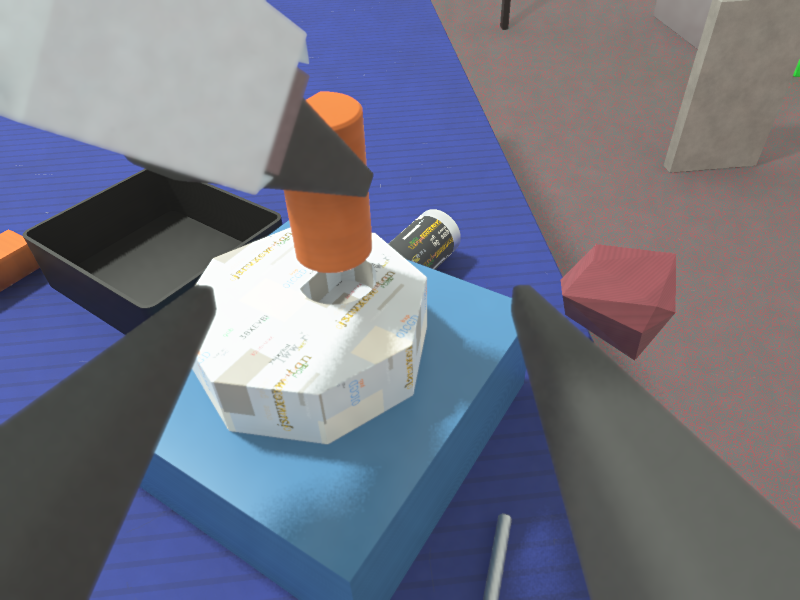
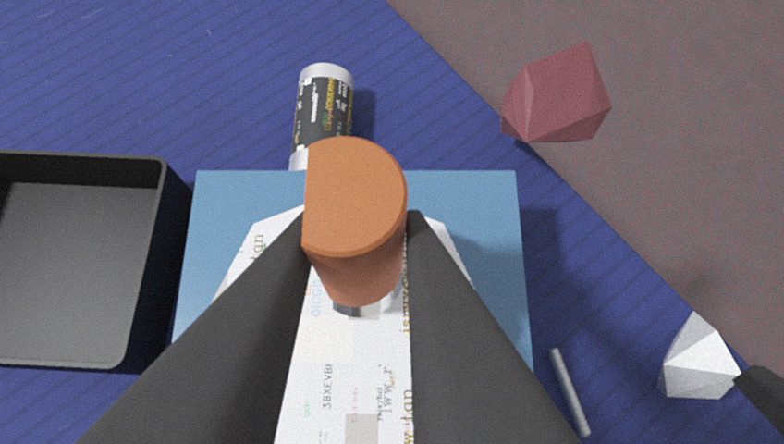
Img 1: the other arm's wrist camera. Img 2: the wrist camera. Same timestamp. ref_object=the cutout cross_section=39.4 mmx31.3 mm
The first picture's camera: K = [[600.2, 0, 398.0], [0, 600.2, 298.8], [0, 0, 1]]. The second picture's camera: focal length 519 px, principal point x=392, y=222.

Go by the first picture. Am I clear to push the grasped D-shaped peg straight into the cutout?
Yes. It's lined up and straight, so guide it straight in.
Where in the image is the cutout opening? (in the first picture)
x=337, y=278
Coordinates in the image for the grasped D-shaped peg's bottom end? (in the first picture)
x=334, y=250
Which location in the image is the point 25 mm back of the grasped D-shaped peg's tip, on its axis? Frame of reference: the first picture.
x=328, y=206
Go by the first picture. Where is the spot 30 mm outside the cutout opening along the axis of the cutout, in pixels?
x=331, y=229
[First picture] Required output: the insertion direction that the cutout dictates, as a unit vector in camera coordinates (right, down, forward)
[0.03, 0.74, 0.67]
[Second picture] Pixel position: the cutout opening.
x=359, y=273
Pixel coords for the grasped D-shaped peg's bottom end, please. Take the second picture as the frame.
x=357, y=262
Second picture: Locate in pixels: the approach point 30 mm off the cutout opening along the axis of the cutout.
x=355, y=253
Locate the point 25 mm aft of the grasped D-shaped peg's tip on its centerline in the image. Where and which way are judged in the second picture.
x=353, y=243
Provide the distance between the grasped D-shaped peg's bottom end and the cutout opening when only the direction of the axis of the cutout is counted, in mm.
17.7
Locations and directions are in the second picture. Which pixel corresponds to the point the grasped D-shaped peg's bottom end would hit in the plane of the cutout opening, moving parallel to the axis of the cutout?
x=359, y=273
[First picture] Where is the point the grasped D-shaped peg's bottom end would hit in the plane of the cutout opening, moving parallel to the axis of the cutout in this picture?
x=337, y=278
